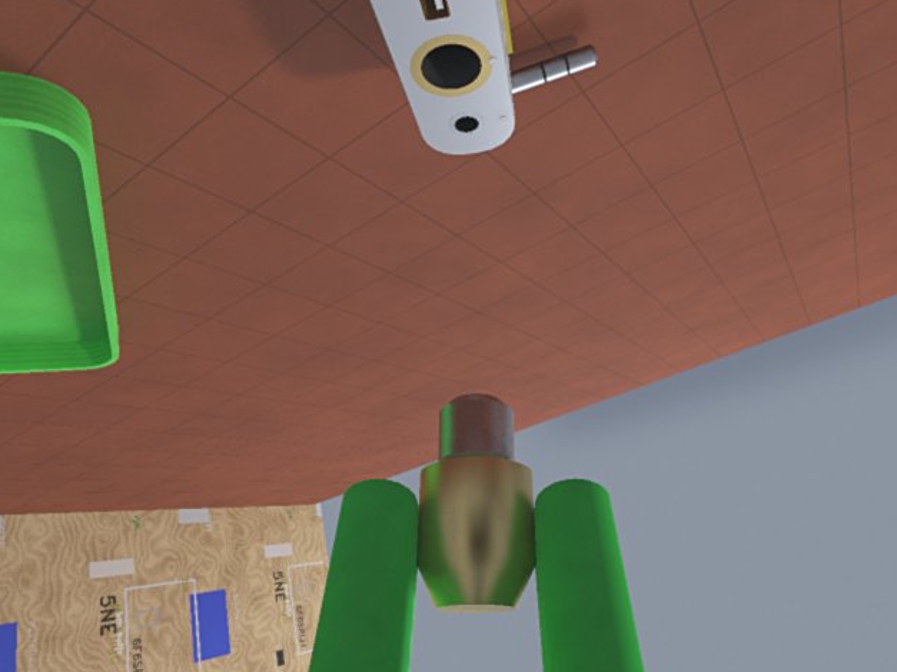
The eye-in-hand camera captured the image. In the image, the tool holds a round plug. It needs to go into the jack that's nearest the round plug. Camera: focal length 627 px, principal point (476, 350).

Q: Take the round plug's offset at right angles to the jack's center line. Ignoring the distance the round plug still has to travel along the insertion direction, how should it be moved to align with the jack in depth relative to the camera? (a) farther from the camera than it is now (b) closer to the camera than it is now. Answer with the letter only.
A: a

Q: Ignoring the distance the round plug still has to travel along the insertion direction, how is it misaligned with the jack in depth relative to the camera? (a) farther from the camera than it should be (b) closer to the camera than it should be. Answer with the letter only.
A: b

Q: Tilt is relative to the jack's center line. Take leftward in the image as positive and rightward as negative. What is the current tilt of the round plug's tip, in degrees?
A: -4°

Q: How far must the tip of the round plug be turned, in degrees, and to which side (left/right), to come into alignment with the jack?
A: 4 degrees, left

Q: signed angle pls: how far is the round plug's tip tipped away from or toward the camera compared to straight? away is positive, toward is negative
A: +9°
